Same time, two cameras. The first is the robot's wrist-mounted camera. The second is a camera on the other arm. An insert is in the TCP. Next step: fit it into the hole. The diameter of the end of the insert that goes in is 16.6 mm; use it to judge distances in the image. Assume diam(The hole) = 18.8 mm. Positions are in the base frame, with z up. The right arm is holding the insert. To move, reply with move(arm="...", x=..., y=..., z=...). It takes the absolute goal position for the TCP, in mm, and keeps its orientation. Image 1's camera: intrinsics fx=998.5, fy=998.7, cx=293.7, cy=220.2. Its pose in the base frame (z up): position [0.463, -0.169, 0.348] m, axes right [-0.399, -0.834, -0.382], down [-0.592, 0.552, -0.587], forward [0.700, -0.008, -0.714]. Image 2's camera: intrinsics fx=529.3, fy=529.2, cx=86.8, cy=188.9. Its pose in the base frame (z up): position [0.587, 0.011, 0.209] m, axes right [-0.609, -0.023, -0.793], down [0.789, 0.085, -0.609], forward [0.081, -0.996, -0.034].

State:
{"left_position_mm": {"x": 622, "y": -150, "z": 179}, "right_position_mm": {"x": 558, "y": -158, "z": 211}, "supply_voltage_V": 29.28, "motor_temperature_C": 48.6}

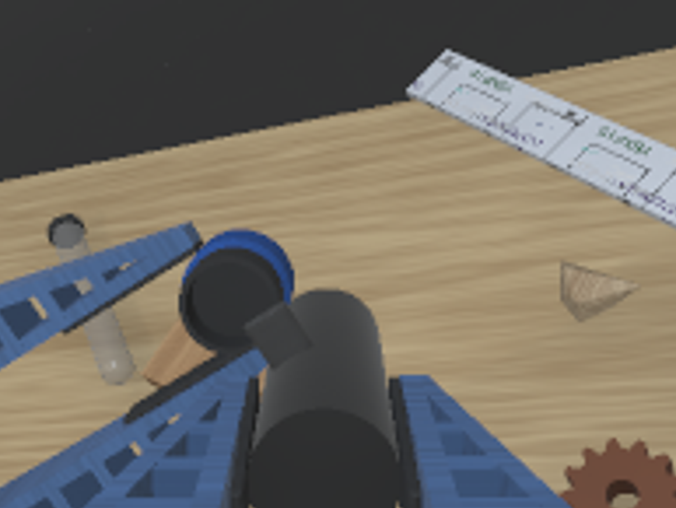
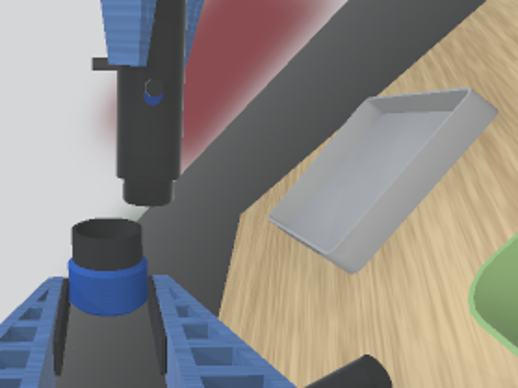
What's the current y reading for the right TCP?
-158
